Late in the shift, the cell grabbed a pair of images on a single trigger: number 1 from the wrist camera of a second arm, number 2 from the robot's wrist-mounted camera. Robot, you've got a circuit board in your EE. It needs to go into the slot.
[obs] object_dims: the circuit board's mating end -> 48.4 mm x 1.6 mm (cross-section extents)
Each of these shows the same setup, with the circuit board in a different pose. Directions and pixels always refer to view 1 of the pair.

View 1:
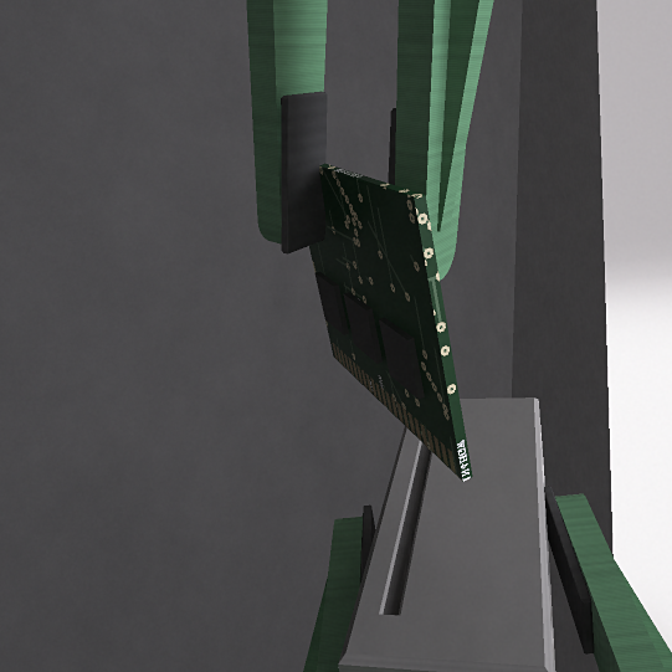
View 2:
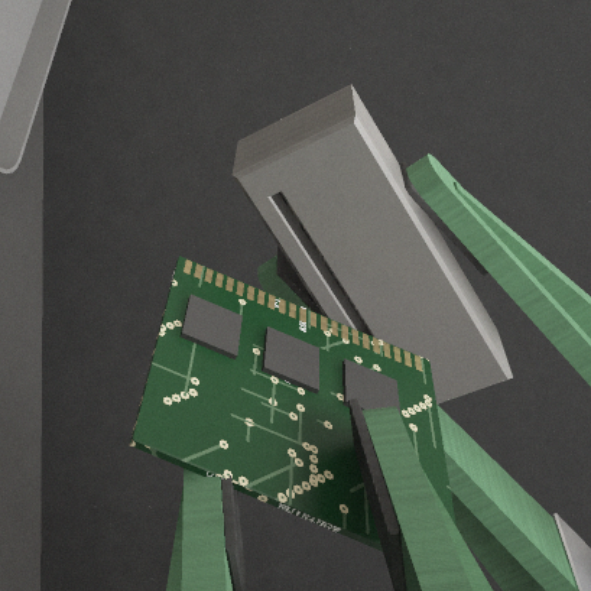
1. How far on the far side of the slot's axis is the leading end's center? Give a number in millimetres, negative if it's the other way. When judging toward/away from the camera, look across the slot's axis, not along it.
7.9
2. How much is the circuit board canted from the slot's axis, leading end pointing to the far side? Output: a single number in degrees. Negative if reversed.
2
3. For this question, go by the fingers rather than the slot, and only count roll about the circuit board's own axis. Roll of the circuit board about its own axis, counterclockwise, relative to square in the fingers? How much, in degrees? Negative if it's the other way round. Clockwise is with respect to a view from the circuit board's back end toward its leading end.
-30
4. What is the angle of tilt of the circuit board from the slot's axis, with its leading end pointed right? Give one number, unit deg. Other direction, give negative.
3

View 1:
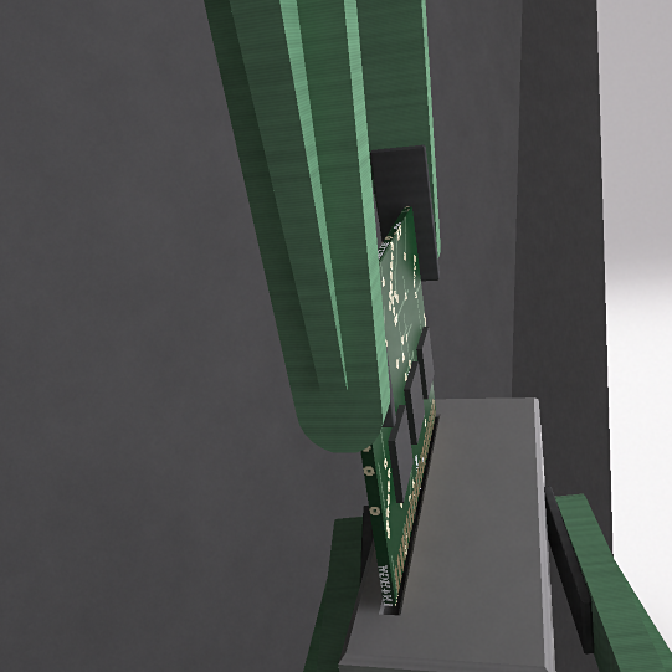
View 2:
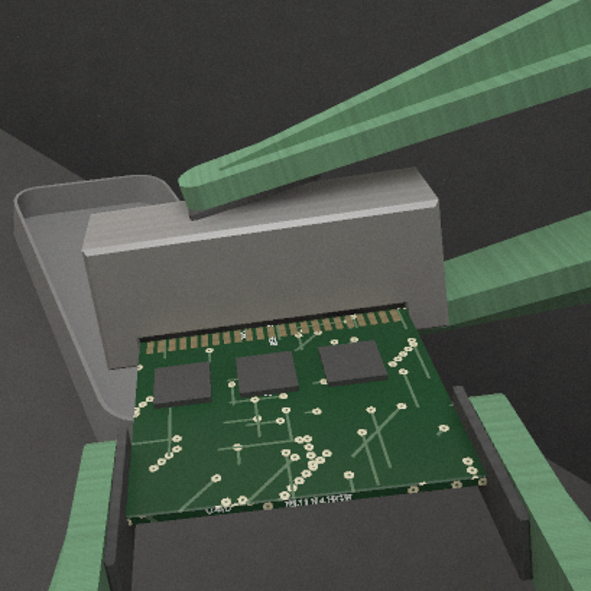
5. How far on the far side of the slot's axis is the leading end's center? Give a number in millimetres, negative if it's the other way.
0.0
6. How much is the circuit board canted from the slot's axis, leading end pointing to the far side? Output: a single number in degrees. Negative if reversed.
0
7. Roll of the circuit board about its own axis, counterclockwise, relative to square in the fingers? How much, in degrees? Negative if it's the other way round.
0
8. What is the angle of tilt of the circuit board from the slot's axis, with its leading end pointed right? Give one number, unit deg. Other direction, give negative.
0

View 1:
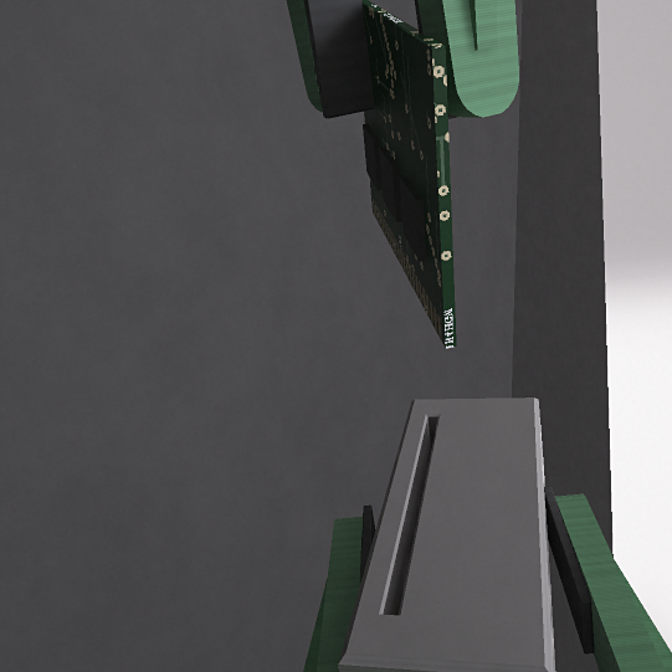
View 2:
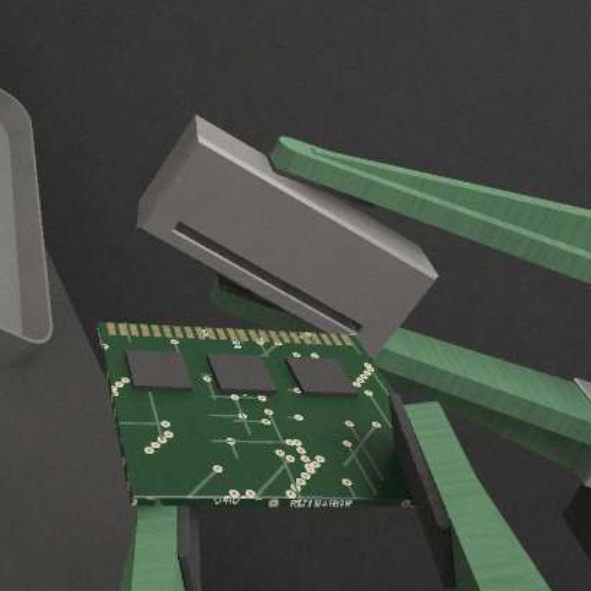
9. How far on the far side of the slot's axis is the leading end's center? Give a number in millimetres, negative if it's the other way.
13.3
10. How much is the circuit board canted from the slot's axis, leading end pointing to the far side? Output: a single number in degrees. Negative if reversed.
11
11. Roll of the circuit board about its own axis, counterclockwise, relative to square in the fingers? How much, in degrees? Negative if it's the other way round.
-19
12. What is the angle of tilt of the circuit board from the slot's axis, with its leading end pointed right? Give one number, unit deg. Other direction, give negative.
-3

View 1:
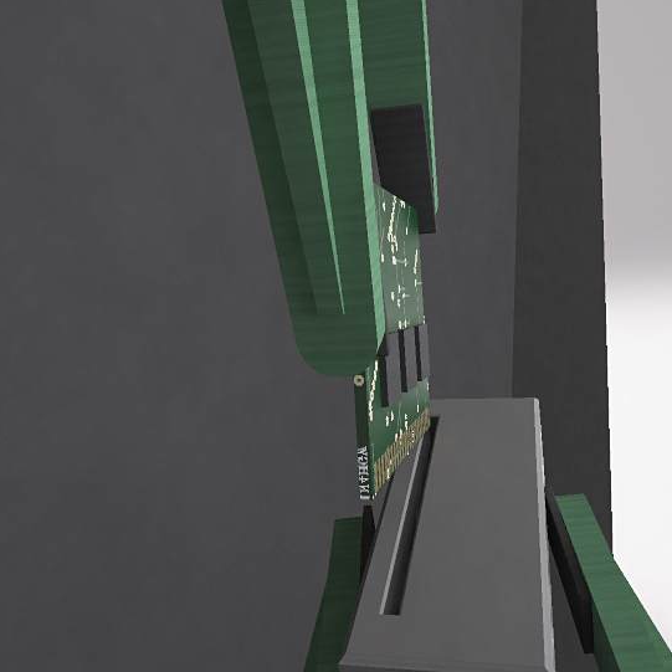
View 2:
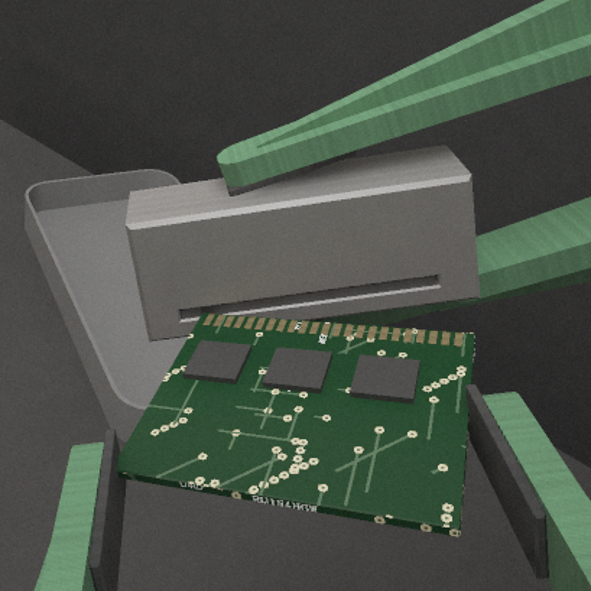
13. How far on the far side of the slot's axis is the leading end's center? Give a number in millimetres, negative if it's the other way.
-2.4
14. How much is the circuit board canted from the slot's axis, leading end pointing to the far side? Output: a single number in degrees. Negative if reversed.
-21
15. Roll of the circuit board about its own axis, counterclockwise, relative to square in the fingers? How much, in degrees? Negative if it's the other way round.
0
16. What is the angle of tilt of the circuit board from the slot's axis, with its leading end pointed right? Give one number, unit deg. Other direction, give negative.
-4

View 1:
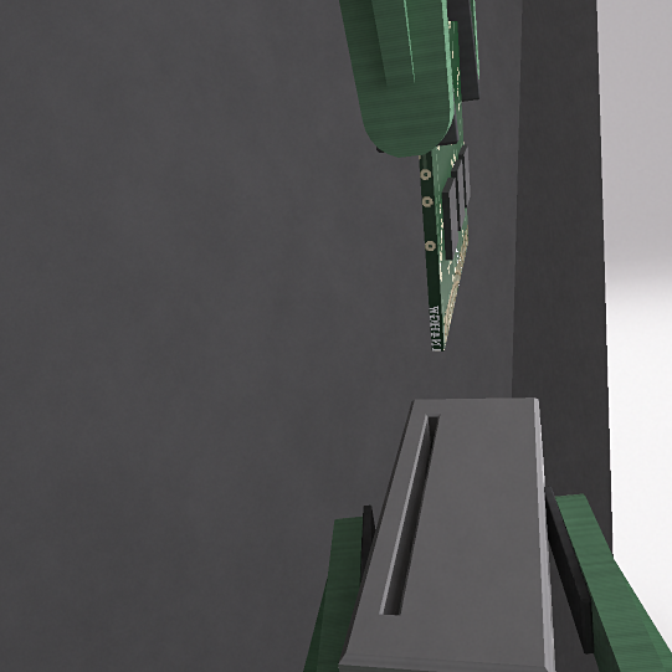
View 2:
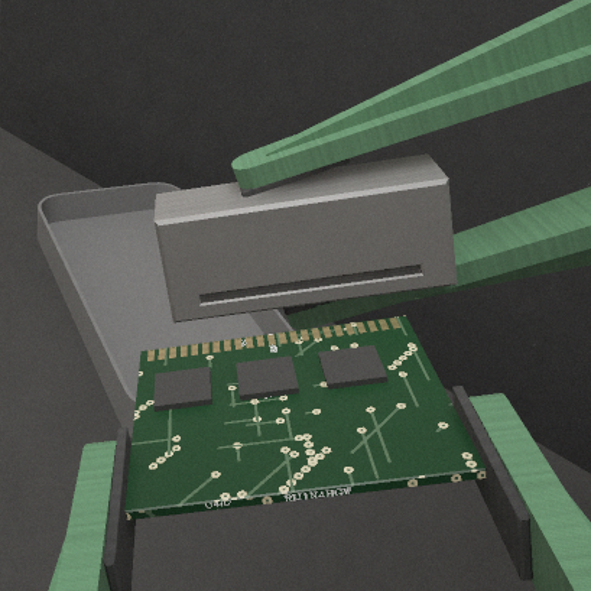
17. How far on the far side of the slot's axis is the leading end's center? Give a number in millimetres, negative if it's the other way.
9.0
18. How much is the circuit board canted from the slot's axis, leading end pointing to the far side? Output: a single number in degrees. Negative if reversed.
1
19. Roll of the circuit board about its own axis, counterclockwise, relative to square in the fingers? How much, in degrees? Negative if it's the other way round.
0
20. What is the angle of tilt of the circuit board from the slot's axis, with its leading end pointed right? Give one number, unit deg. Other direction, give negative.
-3
